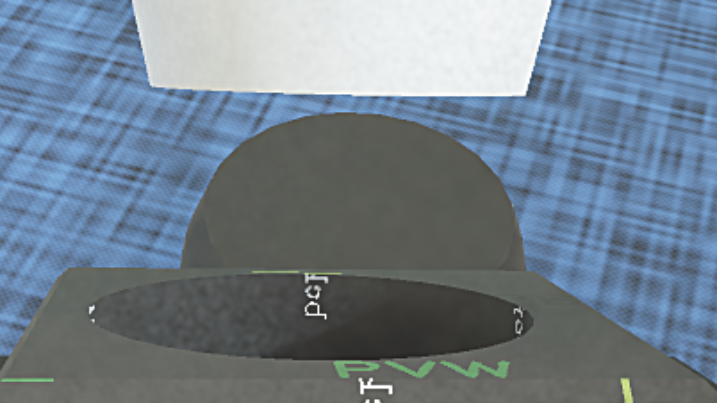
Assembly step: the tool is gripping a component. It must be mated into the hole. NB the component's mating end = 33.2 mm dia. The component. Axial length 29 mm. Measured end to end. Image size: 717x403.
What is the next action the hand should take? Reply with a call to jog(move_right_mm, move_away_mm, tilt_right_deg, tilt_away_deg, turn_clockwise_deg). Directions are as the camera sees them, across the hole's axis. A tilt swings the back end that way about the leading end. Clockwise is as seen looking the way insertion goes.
jog(-2.0, 1.3, 0, 0, 0)
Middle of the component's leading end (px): (337, 89)
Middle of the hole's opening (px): (311, 310)
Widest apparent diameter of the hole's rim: 444 px
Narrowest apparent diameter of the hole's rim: 86 px
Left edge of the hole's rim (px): (91, 304)
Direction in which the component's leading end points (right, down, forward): [-0.02, 0.96, 0.30]
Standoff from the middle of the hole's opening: 20.2 mm
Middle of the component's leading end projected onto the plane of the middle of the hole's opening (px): (332, 313)
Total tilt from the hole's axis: 0°
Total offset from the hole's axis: 2.3 mm
